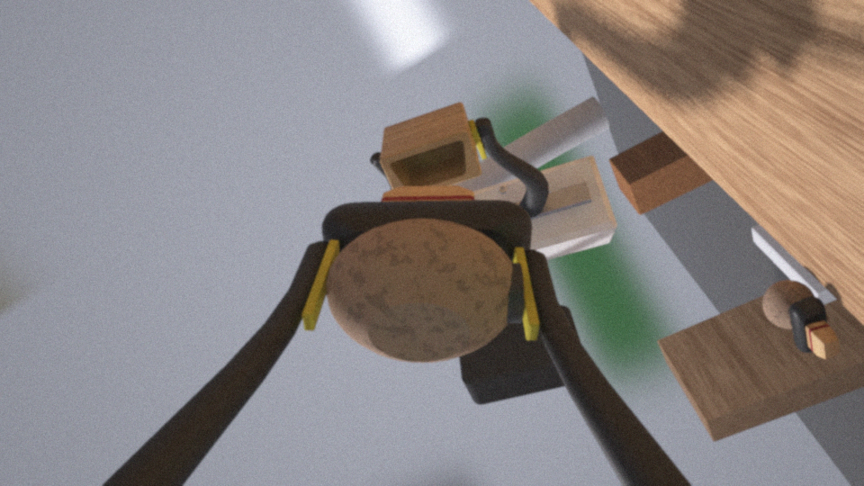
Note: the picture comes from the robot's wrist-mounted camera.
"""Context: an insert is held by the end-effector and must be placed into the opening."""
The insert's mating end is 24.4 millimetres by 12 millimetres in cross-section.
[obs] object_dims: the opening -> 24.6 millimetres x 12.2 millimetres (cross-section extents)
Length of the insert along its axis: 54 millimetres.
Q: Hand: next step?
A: Swing the insert's rear end 3 degrees right and 4 degrees to the far side, pivoting on its tip. Roll it 17 degrees counterclockwise, as seen from its rear end. Shift the insert 0.8 mm right and 2.6 mm to the far side. Then guide it straight in.
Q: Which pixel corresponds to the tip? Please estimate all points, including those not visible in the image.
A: [429, 200]
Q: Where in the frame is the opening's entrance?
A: [431, 167]
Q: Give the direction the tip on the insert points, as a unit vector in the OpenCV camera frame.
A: [0.03, -0.54, 0.84]
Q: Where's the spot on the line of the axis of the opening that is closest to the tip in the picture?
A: [433, 207]
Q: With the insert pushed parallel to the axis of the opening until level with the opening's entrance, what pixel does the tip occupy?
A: [428, 160]
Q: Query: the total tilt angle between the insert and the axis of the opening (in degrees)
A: 5 degrees
